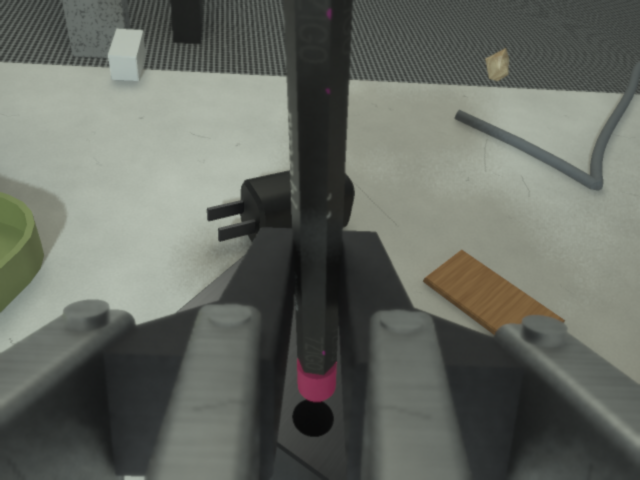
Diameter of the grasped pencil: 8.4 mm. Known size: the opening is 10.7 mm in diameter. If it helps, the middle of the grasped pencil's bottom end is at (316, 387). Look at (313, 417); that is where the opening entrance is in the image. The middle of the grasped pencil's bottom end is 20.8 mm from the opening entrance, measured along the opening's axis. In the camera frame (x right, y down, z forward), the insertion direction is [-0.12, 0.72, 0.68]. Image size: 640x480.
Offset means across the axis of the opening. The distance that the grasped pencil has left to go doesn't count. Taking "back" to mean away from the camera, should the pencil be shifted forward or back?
back
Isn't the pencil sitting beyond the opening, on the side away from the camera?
No
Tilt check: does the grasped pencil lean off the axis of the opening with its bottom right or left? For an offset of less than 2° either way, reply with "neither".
Right
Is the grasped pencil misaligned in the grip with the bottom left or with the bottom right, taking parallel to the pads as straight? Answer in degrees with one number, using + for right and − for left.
+1
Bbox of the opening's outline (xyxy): [292, 398, 333, 437]
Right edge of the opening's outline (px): (333, 422)
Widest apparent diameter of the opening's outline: 42 px
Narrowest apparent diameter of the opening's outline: 38 px
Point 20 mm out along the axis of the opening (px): (322, 373)
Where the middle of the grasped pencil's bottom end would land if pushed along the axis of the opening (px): (307, 432)
